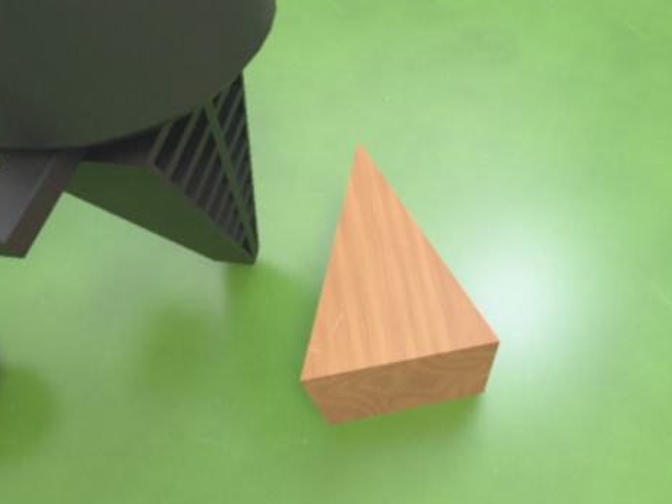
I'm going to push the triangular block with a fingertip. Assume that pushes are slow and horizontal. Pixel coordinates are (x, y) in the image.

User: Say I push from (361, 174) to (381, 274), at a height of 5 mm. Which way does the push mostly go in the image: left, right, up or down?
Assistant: down

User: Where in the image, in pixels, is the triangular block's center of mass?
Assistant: (389, 310)

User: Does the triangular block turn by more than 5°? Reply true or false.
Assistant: false
